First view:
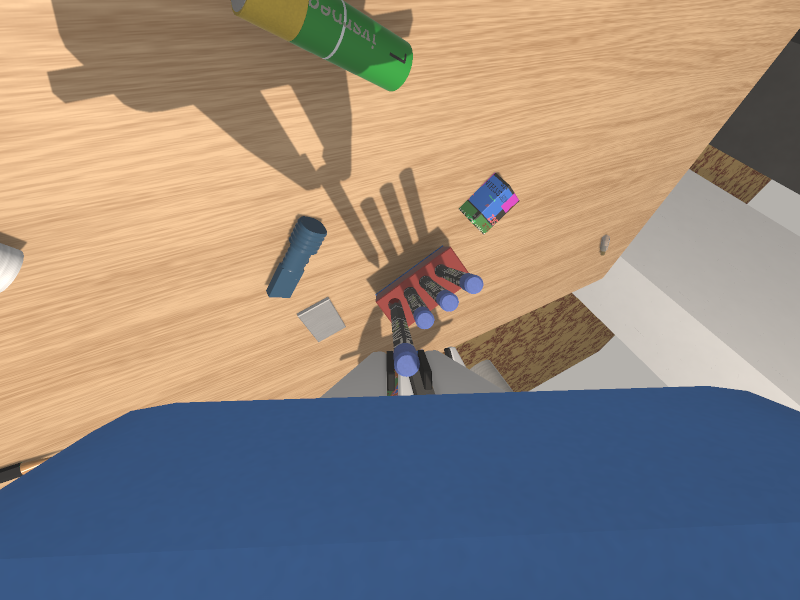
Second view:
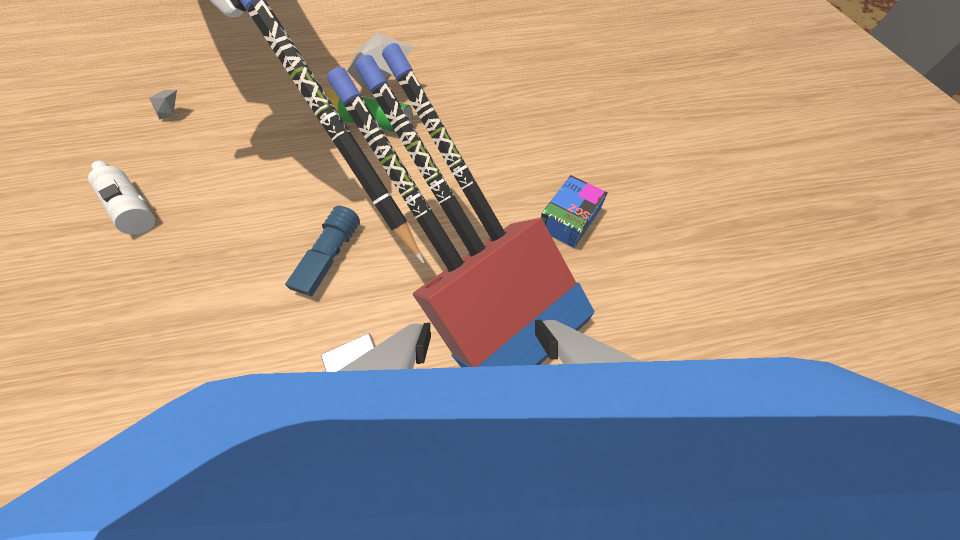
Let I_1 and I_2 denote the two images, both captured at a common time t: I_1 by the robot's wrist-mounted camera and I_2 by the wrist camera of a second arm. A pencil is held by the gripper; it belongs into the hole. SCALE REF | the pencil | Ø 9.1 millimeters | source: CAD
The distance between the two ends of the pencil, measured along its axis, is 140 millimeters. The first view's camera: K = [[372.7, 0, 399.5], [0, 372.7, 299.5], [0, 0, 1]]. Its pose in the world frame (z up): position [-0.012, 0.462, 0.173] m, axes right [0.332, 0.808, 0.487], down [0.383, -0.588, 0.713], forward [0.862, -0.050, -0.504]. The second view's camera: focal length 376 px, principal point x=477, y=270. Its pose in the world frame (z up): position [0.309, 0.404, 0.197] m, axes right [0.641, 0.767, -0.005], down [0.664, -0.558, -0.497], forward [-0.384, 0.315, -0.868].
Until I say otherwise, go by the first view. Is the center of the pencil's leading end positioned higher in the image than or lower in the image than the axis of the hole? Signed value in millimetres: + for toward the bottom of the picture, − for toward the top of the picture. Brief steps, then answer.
Leading end at x=395, y=304, hole at x=394, y=304
Gap along the axis ≈ 10.7 mm
Pushed straight in, it lands at x=395, y=301
Its miss has a component of 2.8 px toward the top of the picture
Scale that way ≈ 1.33 px/mm
Offset = 2.8 / 1.33 = 2.1 mm
Final answer: -2.1
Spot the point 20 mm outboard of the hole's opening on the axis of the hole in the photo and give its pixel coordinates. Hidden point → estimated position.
x=395, y=309
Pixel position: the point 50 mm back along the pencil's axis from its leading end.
x=397, y=316
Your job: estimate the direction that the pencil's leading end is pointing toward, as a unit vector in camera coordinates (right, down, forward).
[-0.04, -0.14, 0.99]
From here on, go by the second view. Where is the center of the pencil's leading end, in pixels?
x=423, y=262
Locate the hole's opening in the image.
x=433, y=282
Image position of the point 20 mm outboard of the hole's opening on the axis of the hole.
x=411, y=248
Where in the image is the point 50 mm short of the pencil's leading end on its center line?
x=364, y=172
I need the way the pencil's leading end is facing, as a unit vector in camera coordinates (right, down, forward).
[0.51, 0.83, 0.23]
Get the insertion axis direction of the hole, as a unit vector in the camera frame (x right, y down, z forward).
[0.51, 0.83, 0.23]
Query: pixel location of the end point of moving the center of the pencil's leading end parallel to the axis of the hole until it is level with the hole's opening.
x=435, y=280
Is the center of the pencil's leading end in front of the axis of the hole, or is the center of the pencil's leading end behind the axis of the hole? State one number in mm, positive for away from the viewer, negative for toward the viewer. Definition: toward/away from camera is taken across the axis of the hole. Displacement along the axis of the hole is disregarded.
1.9
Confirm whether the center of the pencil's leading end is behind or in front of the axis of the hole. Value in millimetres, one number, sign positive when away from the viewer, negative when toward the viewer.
1.9
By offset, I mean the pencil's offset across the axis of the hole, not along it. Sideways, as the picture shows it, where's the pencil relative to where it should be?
Too far right
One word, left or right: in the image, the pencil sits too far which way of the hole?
right
